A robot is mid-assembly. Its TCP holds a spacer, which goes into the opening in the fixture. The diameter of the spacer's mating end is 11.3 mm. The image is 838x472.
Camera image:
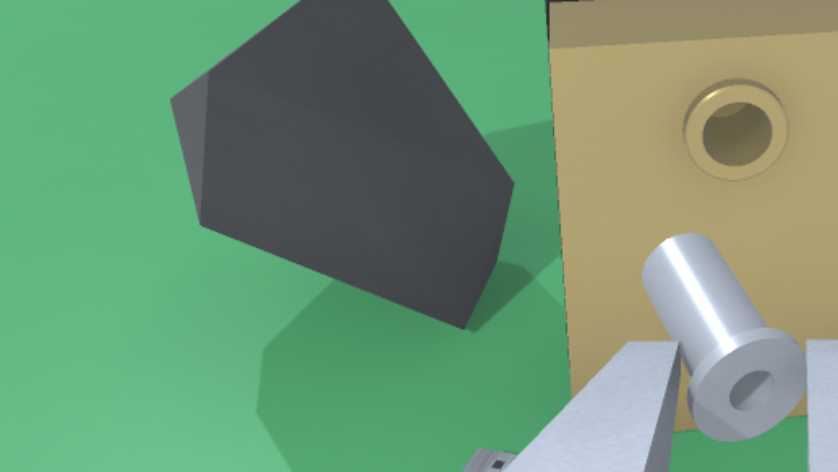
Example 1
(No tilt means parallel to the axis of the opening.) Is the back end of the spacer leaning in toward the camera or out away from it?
away
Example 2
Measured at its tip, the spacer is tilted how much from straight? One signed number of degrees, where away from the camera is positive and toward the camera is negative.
-9°
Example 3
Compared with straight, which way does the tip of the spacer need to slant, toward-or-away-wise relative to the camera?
Away from the camera
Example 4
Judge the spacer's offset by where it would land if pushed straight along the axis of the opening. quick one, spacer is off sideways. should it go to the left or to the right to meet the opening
to the right
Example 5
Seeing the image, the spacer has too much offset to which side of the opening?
The left
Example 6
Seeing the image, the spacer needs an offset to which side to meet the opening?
The right
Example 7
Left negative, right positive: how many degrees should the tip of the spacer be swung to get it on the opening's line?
12°
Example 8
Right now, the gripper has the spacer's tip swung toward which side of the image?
Left
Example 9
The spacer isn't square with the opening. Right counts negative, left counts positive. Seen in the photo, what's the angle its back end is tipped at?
-12°
